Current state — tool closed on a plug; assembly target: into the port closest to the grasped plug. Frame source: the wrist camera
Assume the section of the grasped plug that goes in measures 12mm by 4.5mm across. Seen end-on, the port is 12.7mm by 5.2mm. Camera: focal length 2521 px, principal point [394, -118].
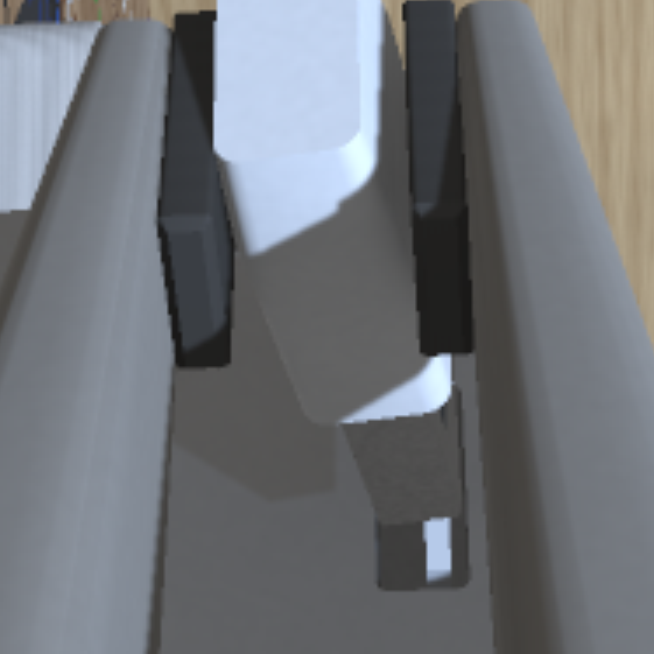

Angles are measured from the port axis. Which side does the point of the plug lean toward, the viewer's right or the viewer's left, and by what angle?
The viewer's right, 9°
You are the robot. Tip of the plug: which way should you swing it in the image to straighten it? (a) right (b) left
b
